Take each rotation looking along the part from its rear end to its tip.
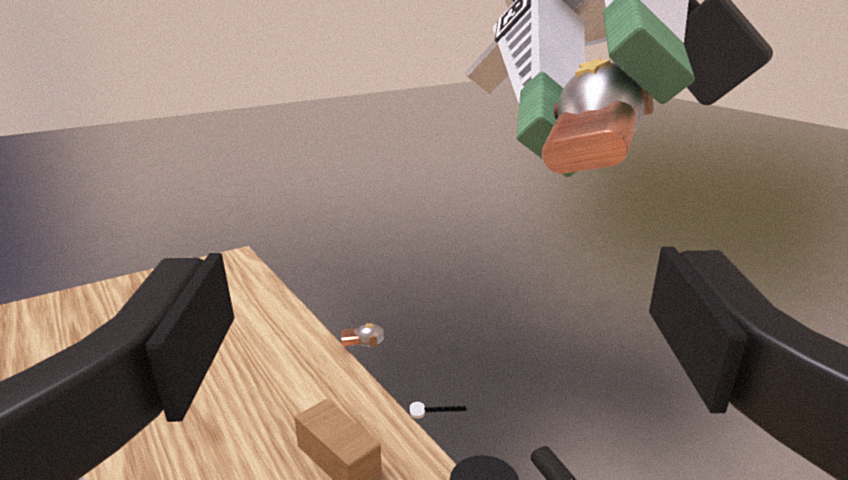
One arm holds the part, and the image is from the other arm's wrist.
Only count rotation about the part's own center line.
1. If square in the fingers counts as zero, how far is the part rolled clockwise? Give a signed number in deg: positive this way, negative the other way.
-29
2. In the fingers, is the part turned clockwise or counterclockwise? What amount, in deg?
counterclockwise, 29°
